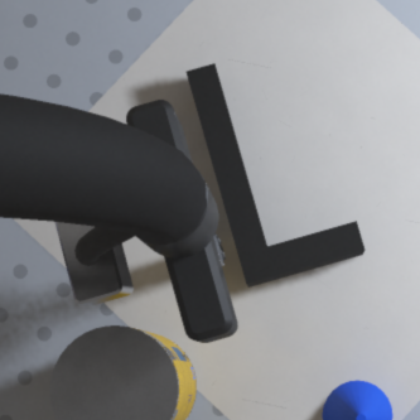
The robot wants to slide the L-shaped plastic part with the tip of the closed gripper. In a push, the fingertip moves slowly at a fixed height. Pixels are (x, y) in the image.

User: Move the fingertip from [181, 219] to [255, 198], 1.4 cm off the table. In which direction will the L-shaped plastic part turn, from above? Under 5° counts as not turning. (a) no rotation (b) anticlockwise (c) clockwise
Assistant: a

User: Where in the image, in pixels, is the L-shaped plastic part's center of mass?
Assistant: [256, 198]
